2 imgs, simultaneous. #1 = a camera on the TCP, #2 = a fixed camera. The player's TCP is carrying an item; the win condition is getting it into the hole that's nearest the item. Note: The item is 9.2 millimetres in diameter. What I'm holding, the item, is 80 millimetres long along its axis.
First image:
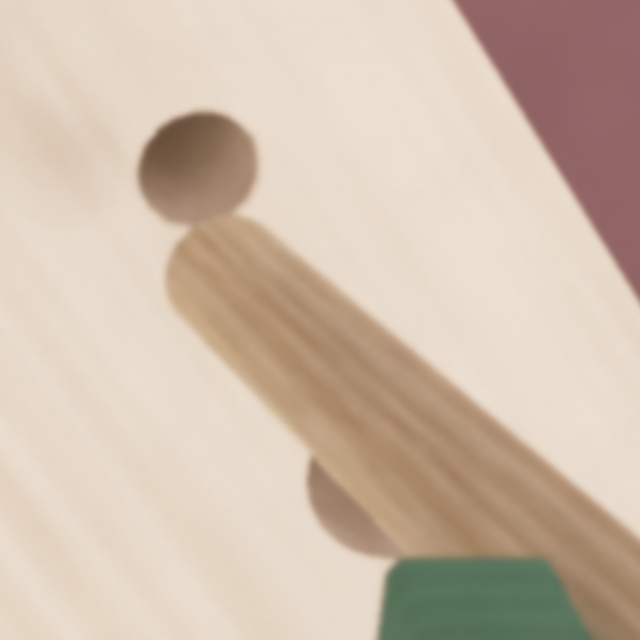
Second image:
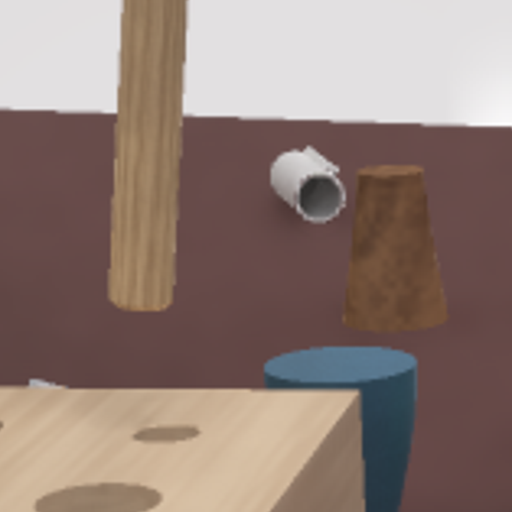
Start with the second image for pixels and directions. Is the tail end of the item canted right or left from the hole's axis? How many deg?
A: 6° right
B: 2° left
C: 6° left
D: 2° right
A
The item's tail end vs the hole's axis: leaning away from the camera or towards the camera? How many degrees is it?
towards, 1°
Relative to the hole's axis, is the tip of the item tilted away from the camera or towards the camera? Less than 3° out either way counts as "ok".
ok
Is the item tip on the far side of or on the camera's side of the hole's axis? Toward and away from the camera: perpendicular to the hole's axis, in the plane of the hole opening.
far side
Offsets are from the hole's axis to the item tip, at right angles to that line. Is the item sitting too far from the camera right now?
Yes
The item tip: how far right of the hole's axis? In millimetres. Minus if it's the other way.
-2.6
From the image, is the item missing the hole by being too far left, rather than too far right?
Yes
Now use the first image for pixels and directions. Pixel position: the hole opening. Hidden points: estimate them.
[198, 170]
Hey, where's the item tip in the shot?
[220, 270]
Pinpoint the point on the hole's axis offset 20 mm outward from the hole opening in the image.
[265, 264]
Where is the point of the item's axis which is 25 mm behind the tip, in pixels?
[350, 390]
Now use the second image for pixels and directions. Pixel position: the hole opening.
[166, 432]
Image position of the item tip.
[140, 305]
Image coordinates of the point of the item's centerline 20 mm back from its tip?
[147, 168]
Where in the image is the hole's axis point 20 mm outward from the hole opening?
[157, 298]
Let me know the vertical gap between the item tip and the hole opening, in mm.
18.8 mm
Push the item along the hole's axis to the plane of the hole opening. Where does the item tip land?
[148, 430]
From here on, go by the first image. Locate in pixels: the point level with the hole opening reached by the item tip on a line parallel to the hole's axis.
[161, 181]
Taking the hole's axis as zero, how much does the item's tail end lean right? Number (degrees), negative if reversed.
4
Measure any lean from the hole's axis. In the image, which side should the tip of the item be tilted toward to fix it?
Right
